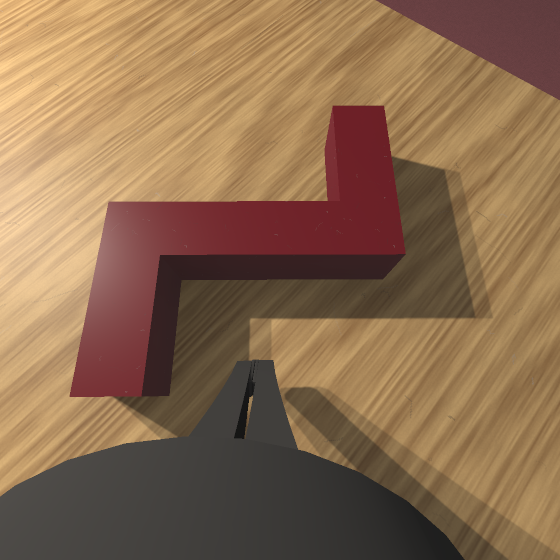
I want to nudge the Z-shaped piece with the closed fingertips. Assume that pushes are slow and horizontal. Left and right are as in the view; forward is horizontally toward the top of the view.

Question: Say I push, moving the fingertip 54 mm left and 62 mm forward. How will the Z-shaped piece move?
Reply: It slides, and turns clockwise by about 15° (seen from above).

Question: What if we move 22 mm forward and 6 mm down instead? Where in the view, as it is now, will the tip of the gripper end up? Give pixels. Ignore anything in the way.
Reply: (257, 319)
